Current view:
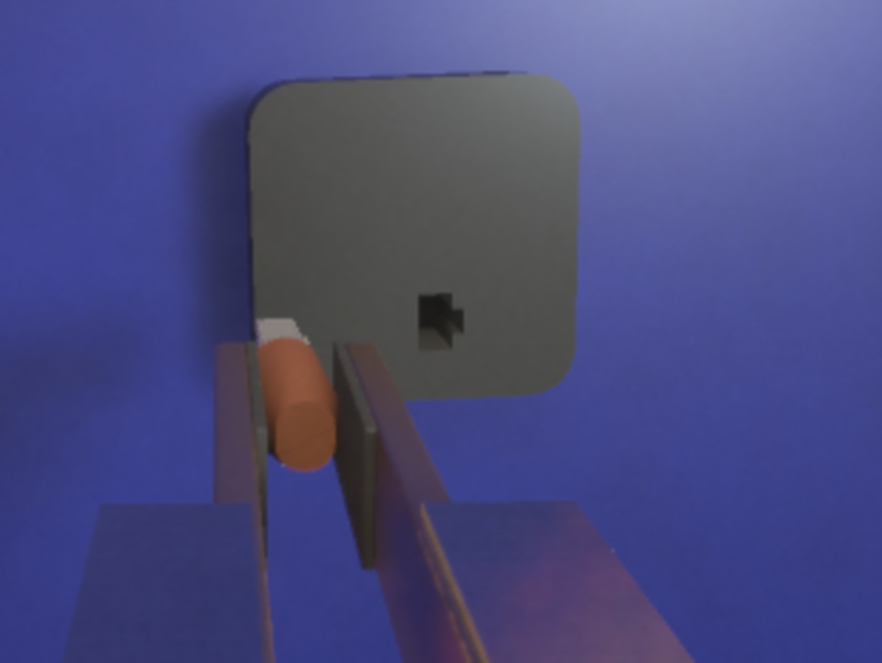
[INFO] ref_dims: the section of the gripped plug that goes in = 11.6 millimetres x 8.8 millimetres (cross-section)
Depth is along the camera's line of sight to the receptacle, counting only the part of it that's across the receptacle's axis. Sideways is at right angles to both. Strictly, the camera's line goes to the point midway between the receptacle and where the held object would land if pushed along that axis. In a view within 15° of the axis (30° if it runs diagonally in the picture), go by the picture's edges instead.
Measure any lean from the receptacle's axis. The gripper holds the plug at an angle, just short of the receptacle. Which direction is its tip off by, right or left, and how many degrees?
Left, 2 degrees
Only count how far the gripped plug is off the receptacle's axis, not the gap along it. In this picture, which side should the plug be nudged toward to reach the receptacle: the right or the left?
It should be nudged toward the right.
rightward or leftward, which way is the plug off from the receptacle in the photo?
leftward
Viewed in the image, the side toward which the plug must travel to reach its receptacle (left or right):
Right
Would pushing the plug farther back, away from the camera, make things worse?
No
